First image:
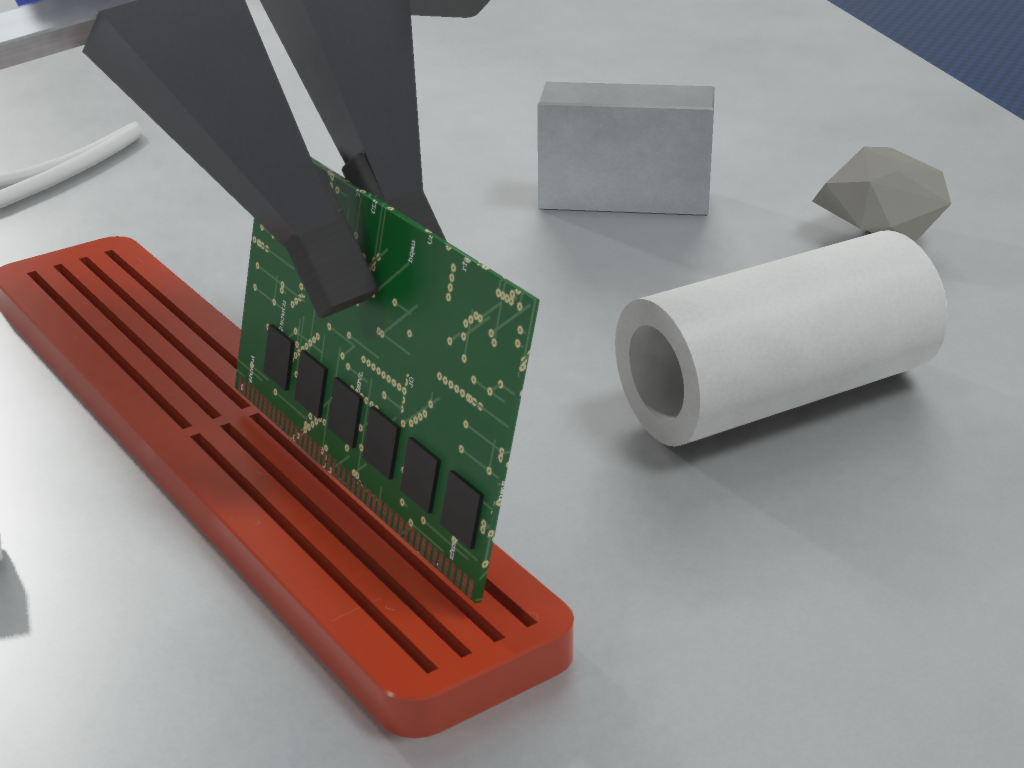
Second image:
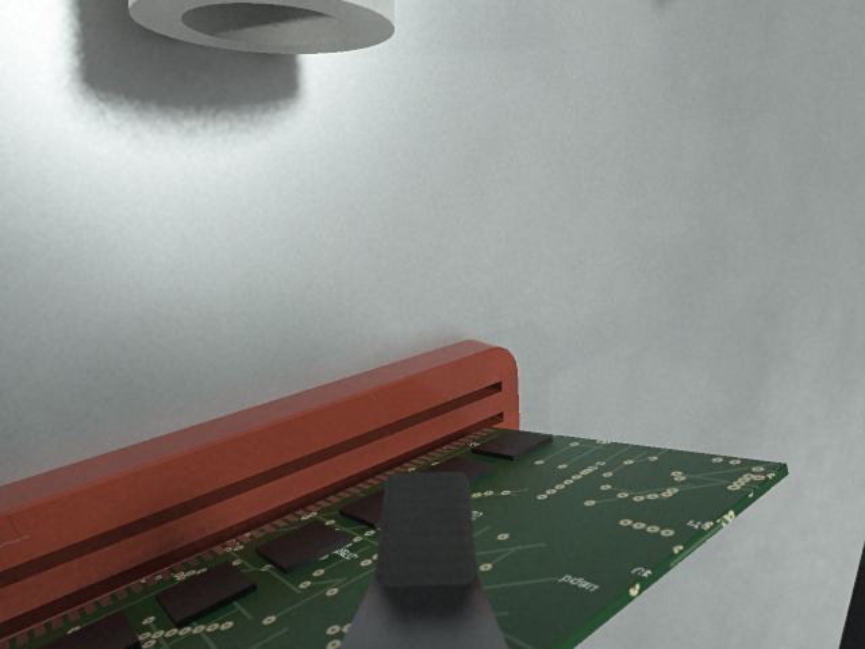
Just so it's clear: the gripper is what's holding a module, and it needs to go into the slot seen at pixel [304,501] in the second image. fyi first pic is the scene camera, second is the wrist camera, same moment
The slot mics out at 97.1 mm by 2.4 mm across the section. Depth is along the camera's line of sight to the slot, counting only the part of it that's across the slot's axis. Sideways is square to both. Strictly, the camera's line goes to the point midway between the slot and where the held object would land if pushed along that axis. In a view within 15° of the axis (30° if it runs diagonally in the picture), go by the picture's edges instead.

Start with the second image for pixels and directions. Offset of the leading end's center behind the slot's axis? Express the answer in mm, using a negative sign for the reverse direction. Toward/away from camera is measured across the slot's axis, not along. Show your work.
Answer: The second image: leading end at (275, 525), slot at (304, 501)
The first image: leading end at (345, 484), slot at (363, 514)
Let g be the gap along the axis, d the offset away from the second image's camera, and s the offset downward in the second image
s ≈ 6.0 mm
In the second image it looks -1.2 mm out along the axis: 0.6 g + 0.8 d - 0.03 s = -1.2
In the first image it looks 6.5 mm out along the axis: 0.82 g - 0.49 d + 0.29 s = 6.5
Solving: g = 3.5 mm, d = -3.9 mm
=> -3.9
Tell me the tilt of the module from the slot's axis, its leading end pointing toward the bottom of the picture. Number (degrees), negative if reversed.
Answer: 7
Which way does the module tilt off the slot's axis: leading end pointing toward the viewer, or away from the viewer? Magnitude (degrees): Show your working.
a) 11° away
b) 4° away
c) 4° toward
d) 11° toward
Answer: Leading end at (275, 525)
20 mm back along its center line: (330, 555)
If it were straight, that would be at (335, 585)
The difference has a component of 20.3 px toward the viewer
At about 5.34 px/mm, that's 20.3 / 5.34 = 3.8 mm
Its tail end leans asin(3.8 / 20) = 11° that way, so its leading end points away from the viewer
=> a
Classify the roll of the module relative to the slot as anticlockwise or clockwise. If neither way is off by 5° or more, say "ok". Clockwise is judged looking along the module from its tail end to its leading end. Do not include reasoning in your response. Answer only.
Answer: ok
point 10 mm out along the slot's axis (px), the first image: (360, 473)
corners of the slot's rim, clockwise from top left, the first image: (252, 419), (262, 415), (500, 632), (489, 637)
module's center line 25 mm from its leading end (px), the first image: (361, 373)
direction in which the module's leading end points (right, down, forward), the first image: [-0.17, 0.91, 0.38]
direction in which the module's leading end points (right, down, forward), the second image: [-0.58, 0.05, 0.81]
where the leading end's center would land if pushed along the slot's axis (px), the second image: (266, 516)
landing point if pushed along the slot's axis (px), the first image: (346, 498)
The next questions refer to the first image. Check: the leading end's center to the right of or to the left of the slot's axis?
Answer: left
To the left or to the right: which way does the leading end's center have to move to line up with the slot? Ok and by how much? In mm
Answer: right, 3.2 mm
